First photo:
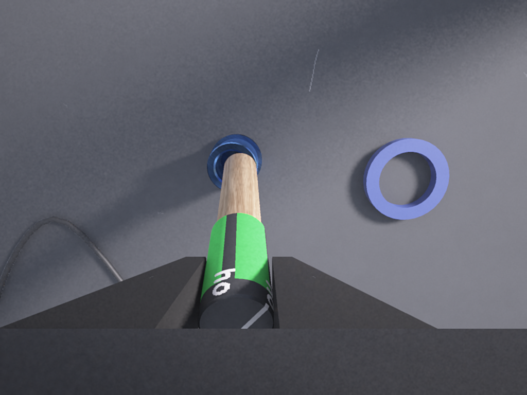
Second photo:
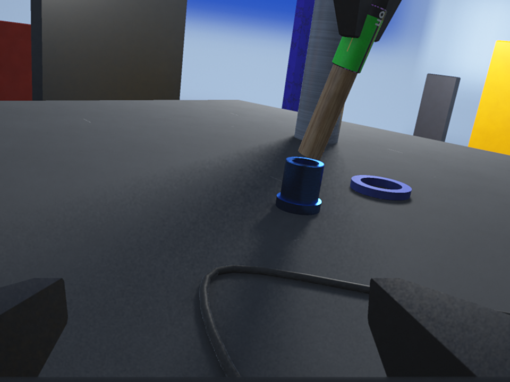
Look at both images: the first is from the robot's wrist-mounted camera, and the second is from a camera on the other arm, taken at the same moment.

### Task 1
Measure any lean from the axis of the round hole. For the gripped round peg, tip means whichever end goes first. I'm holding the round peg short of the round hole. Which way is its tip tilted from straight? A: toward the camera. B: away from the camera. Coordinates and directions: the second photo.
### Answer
B

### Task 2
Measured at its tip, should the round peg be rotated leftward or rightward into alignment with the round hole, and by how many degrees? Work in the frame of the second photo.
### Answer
Rightward, 13.1°

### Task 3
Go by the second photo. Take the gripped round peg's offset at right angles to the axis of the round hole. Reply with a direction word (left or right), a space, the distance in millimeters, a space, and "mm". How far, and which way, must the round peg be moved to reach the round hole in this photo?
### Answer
left 2 mm

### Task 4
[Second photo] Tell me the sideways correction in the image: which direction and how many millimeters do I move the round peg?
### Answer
Left, 2 mm

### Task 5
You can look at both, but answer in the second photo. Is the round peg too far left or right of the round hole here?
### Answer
right

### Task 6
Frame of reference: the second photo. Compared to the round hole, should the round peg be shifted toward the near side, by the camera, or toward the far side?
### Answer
Toward the near side, 4 mm.

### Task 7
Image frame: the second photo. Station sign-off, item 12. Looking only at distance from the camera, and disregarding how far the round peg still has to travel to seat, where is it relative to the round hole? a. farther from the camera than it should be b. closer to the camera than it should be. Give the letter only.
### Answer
a
